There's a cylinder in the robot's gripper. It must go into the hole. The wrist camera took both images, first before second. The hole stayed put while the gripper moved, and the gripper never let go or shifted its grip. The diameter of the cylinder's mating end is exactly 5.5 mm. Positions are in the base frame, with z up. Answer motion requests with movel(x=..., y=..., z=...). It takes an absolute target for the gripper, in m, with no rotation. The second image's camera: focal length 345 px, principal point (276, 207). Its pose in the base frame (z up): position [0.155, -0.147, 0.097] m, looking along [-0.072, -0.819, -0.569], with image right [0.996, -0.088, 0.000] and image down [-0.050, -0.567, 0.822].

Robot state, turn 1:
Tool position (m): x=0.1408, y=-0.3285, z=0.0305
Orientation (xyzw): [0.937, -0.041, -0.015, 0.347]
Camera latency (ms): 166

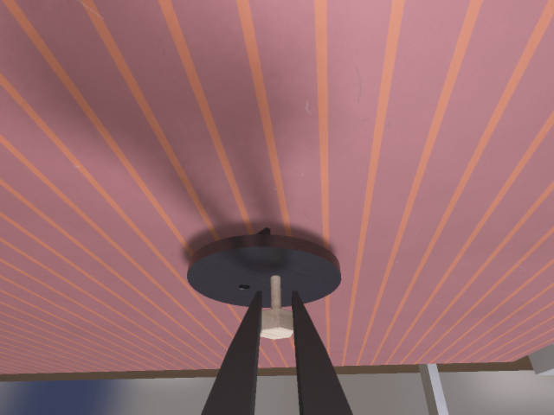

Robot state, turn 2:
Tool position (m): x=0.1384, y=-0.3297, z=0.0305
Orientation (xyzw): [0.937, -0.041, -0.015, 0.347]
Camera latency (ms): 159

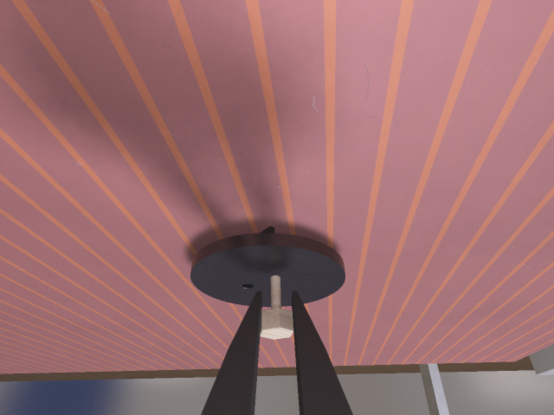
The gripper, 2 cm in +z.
movel(x=0.1384, y=-0.3297, z=0.0505)
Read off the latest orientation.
[0.937, -0.041, -0.015, 0.347]
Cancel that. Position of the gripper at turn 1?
x=0.1408, y=-0.3285, z=0.0305
